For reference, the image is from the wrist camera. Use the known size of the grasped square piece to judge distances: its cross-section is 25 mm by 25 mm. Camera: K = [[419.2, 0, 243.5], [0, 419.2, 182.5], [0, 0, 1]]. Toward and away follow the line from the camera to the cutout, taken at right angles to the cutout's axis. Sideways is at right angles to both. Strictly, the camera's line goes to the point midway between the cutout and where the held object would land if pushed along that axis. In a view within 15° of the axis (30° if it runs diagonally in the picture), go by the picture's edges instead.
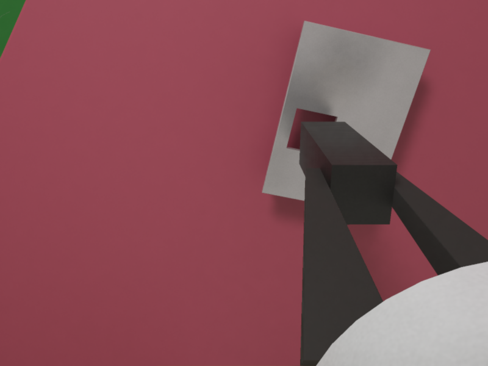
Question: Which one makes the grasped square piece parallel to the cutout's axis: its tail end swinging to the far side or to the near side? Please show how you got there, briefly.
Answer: Leading end at x=321, y=143
50 mm back along its center line: x=341, y=169
If it were straight, that would be at x=340, y=173
The difference has a component of 3.0 px to the near side
At about 1.96 px/mm, that's 3.0 / 1.96 = 1.5 mm
Its tail end leans asin(1.5 / 50) = 2° that way, so its leading end points to the far side
Final answer: Far side
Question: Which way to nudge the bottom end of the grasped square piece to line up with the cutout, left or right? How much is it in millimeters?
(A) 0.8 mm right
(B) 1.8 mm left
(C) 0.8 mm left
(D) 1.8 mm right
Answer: B
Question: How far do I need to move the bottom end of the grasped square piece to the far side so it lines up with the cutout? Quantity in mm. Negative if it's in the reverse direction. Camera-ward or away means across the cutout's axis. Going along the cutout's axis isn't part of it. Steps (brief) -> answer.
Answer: Leading end at x=321, y=143, cutout at x=311, y=132
Gap along the axis ≈ 19.6 mm
Pushed straight in, it lands at x=316, y=134
Its miss has a component of 3.5 px to the far side
Scale that way ≈ 1.53 px/mm
Offset = 3.5 / 1.53 = 2.3 mm
Final answer: -2.3
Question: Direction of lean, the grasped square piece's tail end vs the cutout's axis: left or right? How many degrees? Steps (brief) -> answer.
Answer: Leading end at x=321, y=143
50 mm back along its center line: x=341, y=169
If it were straight, that would be at x=340, y=173
The difference has a component of 3.0 px right
At about 2.18 px/mm, that's 3.0 / 2.18 = 1.4 mm
Its tail end leans asin(1.4 / 50) = 2° that way, so its leading end points left
Final answer: 2° right
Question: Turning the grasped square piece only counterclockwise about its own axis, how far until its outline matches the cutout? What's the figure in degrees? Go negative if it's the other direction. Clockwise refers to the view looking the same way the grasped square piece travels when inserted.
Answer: -12
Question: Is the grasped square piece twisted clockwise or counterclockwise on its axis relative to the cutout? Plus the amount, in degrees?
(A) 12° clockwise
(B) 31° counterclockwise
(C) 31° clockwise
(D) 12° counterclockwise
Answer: D
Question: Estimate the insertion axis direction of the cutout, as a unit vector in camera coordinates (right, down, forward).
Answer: [-0.01, -0.37, 0.93]
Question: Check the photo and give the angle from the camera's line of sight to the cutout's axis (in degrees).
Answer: 18
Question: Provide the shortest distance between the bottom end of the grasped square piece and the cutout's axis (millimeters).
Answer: 2.9
